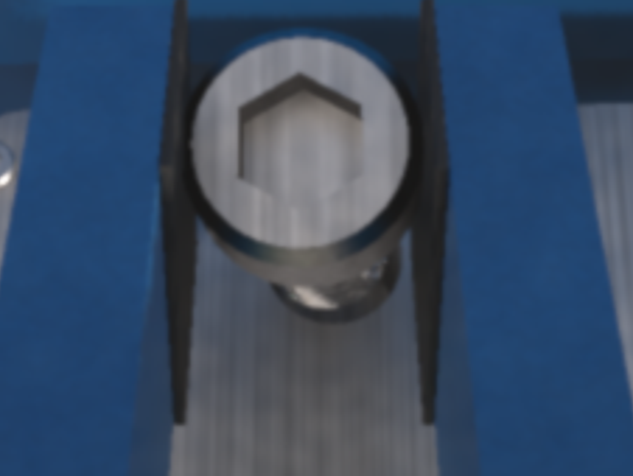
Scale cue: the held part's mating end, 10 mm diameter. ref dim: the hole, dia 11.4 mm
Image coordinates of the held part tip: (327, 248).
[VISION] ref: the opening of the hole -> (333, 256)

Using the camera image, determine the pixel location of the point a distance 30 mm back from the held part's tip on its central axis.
(303, 156)

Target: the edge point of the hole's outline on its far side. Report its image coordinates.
(332, 192)

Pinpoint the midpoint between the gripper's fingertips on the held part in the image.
(304, 124)

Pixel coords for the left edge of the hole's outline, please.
(264, 257)

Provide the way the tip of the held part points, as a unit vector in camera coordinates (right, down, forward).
[0.06, 0.33, 0.94]

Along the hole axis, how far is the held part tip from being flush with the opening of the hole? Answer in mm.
5.0 mm

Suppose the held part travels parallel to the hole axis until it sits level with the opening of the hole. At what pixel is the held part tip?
(327, 268)

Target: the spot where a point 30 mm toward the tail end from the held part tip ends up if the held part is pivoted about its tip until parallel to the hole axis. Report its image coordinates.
(324, 99)

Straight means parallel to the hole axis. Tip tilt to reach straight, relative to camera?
7° toward the camera.

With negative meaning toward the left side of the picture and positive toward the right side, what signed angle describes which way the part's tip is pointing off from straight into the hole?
+3°

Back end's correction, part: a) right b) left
a

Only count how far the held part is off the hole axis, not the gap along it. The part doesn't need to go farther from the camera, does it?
Yes, it does.

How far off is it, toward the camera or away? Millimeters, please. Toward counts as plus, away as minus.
+0.9 mm
